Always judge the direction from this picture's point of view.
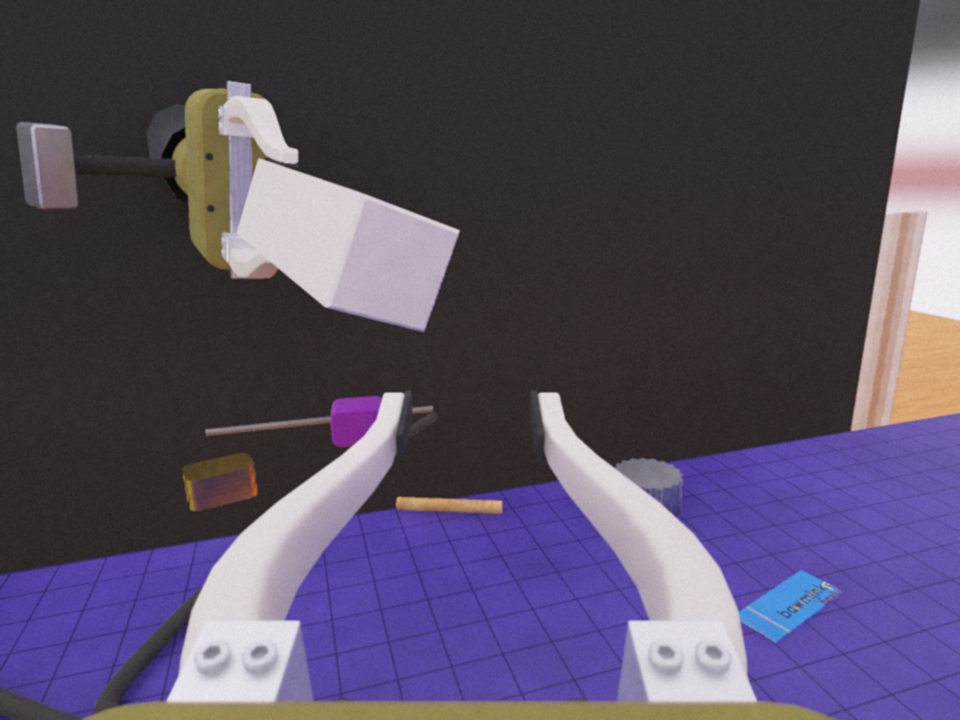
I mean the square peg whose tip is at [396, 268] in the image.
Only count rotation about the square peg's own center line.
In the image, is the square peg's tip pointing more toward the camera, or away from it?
Toward
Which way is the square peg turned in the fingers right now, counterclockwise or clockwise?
Clockwise
